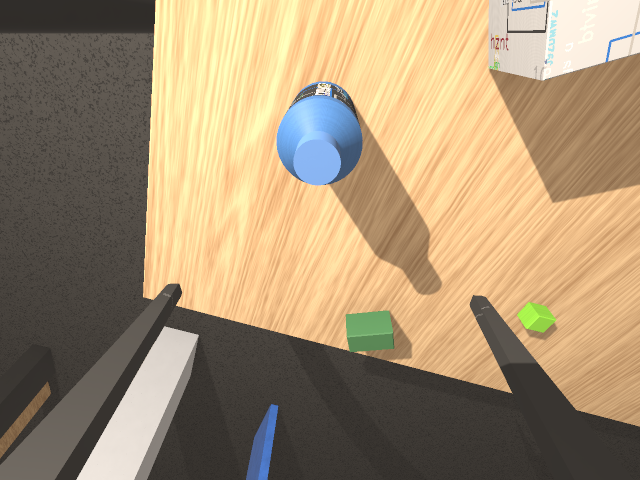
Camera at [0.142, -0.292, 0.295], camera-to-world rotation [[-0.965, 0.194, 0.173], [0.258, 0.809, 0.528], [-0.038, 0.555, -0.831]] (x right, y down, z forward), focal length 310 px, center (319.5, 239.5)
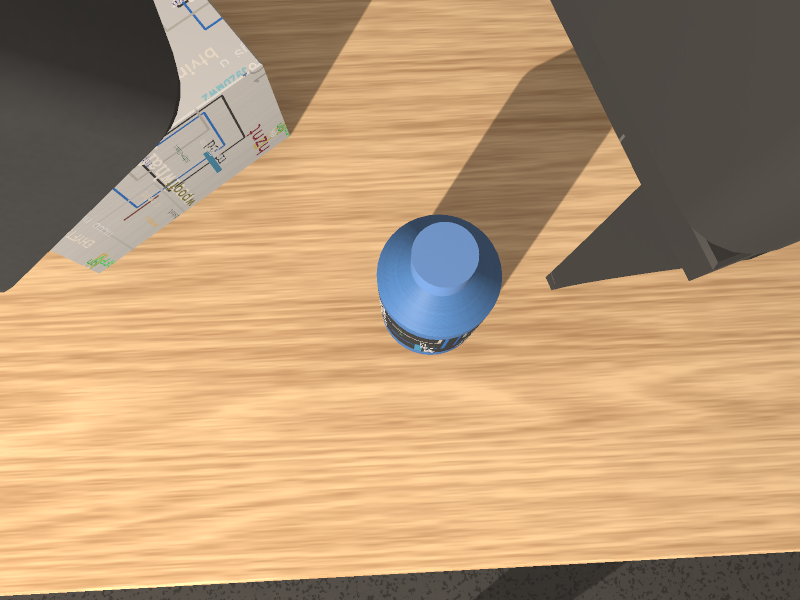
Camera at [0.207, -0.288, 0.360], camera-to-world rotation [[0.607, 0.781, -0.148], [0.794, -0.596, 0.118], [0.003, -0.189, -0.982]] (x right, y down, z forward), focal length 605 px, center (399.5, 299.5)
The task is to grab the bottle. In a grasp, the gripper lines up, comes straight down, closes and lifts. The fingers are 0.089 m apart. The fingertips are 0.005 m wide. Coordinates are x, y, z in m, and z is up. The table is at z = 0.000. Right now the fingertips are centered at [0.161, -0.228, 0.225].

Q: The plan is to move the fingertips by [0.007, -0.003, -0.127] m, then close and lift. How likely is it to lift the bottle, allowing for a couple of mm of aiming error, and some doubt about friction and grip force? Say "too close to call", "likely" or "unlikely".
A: likely

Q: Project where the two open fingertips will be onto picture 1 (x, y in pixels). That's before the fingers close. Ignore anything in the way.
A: [249, 152] and [387, 156]

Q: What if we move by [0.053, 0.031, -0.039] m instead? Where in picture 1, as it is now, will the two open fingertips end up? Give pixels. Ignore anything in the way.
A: [149, 296] and [328, 303]

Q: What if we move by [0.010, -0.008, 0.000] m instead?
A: [138, 272] and [436, 284]

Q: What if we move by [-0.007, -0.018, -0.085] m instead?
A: [245, 144] and [423, 150]

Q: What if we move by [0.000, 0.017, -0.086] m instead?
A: [258, 206] and [415, 212]
